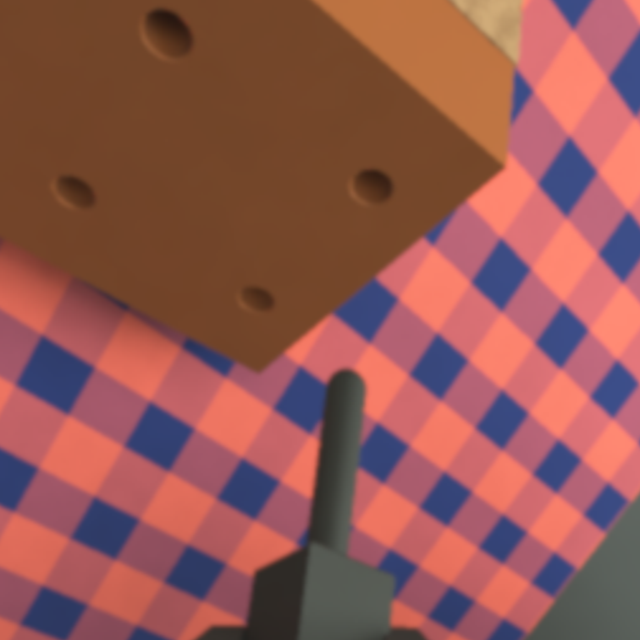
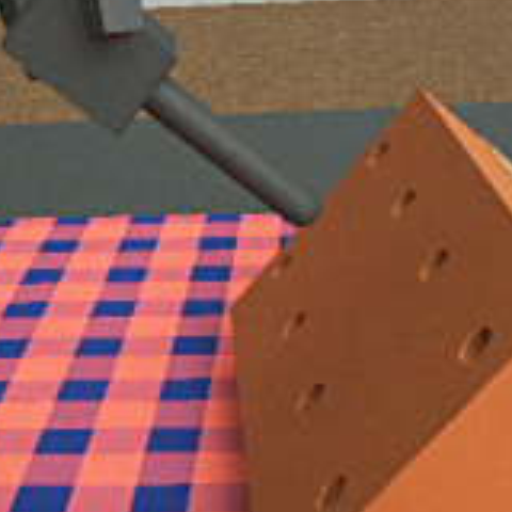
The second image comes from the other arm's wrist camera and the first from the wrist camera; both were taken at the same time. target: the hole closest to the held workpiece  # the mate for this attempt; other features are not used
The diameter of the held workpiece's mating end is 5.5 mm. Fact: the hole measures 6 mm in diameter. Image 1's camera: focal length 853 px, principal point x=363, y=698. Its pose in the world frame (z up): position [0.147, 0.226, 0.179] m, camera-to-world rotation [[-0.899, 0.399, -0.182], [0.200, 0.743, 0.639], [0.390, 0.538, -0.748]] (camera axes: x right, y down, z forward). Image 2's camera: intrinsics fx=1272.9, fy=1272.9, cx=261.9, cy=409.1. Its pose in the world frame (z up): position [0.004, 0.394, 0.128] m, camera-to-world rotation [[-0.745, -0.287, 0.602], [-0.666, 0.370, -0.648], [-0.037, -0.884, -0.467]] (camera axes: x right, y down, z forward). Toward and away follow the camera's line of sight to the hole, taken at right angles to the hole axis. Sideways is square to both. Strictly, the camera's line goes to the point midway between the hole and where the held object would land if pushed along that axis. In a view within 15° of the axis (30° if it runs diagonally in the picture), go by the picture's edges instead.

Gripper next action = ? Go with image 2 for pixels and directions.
It's lined up and straight, so guide it straight in.
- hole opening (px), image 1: x=372, y=188
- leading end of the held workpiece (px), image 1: x=348, y=372
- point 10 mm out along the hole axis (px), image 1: x=364, y=245
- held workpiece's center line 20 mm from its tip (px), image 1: x=331, y=507
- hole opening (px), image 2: x=475, y=344
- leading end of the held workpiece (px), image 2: x=316, y=219
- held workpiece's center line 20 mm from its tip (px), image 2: x=202, y=129
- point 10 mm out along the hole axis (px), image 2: x=425, y=304
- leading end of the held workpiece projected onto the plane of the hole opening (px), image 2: x=475, y=344
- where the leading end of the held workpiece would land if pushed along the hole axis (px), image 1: x=371, y=188
